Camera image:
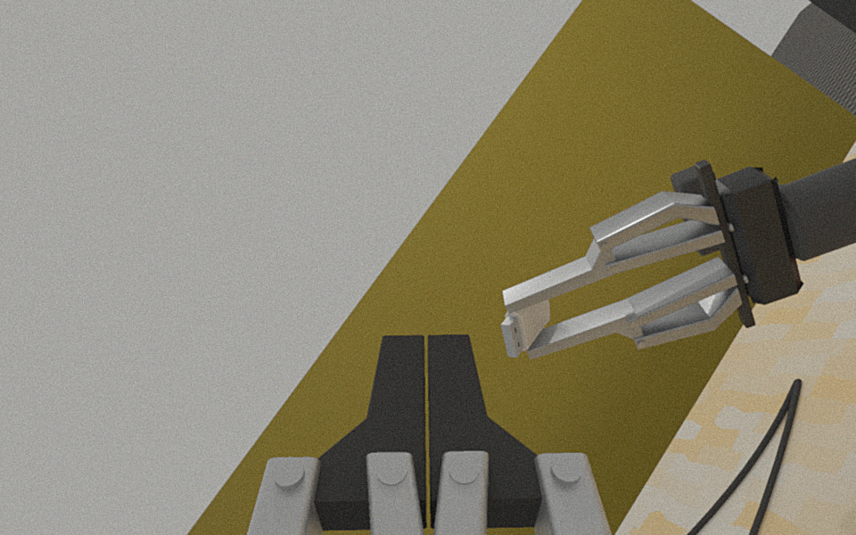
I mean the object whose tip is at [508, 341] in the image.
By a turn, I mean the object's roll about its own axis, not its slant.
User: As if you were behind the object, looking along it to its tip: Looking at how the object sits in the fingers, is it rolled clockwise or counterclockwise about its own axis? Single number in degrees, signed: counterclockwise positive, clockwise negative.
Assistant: +8.8
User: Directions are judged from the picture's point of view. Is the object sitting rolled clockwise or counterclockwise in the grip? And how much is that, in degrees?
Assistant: 8.8° clockwise
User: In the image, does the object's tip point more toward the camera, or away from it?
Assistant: toward
